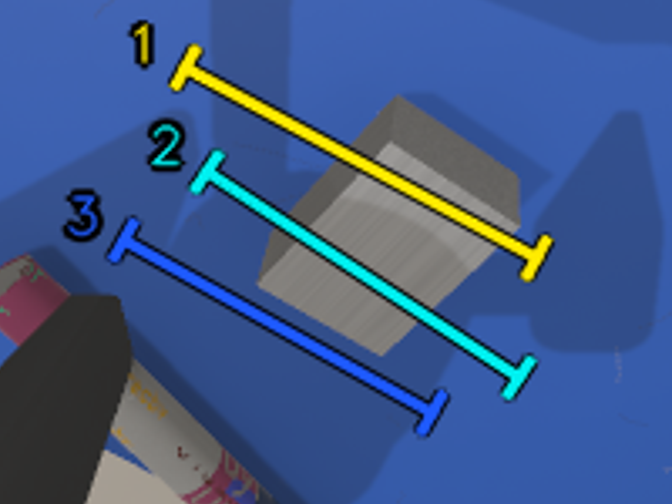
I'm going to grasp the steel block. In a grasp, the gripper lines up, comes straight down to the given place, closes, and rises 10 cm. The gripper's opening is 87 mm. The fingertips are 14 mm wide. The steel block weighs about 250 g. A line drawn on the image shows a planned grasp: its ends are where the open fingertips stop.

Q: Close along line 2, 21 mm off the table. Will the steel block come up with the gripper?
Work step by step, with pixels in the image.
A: Open fingertips: (207, 171) and (519, 377)
Way in: clear.
Between the pads: nothing. They close 3 mm short of it.
Answer: No
